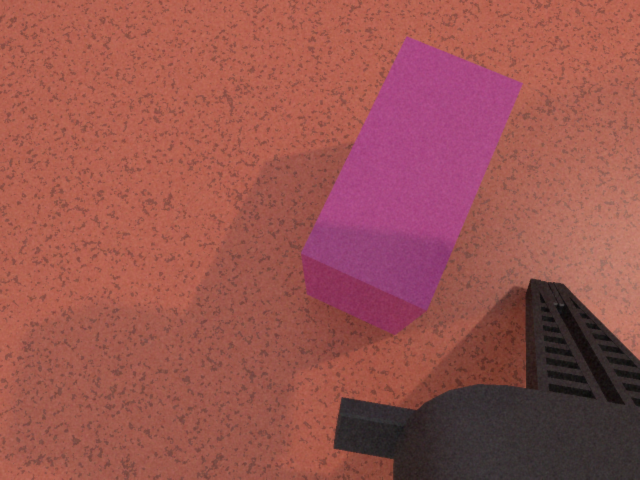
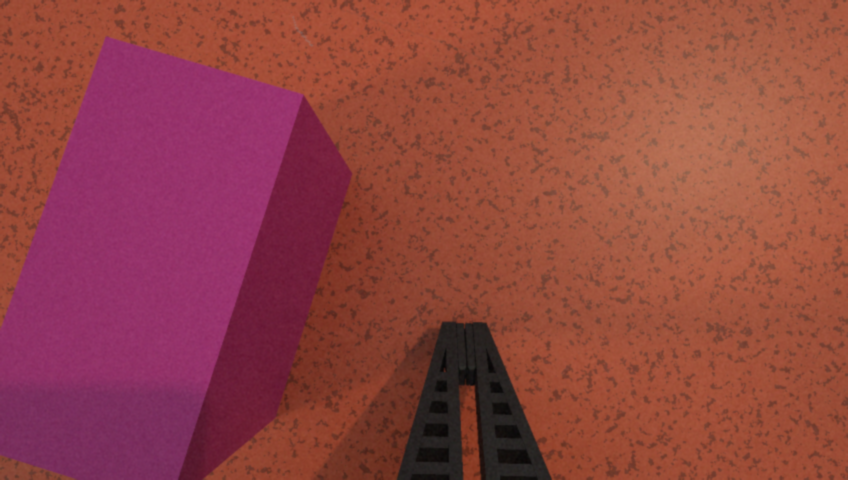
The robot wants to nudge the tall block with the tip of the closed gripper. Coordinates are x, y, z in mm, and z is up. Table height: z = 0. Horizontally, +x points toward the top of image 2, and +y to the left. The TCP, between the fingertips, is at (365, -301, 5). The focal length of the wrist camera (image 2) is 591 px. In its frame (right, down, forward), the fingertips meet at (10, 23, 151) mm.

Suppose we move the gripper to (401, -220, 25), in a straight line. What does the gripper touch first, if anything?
The tall block
